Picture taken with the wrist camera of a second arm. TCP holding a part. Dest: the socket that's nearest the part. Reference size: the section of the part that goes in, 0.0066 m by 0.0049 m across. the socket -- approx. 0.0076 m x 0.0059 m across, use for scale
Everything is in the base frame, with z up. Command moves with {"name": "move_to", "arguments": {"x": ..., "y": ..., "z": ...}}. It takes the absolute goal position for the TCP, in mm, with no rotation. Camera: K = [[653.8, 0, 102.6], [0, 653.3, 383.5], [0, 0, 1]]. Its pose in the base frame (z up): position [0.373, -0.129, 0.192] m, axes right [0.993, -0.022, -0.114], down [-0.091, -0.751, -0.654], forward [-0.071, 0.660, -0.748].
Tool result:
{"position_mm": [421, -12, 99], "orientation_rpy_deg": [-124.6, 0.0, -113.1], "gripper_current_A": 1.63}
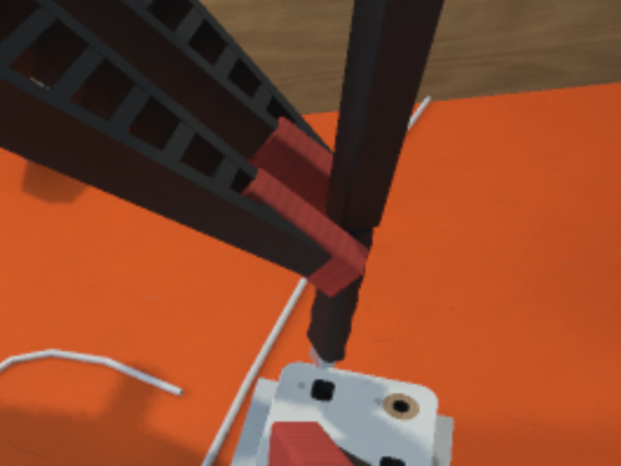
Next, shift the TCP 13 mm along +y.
{"name": "move_to", "arguments": {"x": 421, "y": 1, "z": 99}}
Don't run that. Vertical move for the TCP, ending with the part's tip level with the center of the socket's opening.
{"name": "move_to", "arguments": {"x": 421, "y": -12, "z": 88}}
